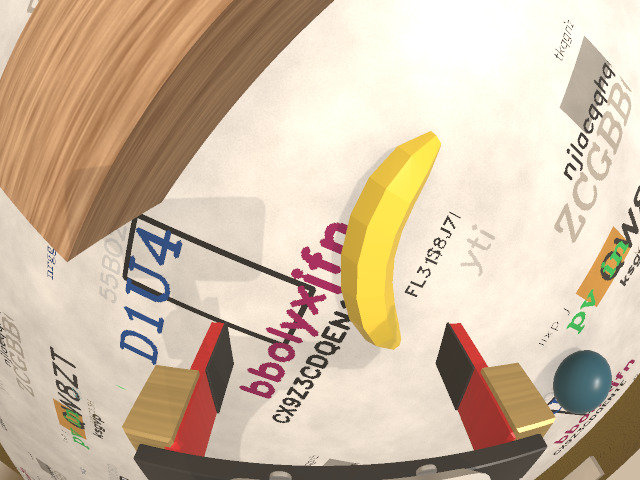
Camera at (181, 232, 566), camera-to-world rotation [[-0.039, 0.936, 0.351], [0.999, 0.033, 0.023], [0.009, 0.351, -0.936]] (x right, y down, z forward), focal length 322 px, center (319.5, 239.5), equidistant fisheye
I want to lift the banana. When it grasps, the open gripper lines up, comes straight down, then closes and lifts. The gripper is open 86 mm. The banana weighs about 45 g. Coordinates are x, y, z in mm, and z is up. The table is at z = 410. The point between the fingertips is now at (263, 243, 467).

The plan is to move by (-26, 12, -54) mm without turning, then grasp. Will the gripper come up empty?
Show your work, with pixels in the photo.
Open fingertips: (273, 237) and (437, 240)
Their height above the table: 4 mm
Way in: clear.
The fingers overlap it by 20 mm from their tips.
Width at the pads: 28 mm
Once gripped, the pads press on it about 5° from head-on.
Weight: about 45 g
Center of mass: (380, 255), 7 mm horizontally from the middle of where it's gripped
The pads can hold that.
Answer: No.
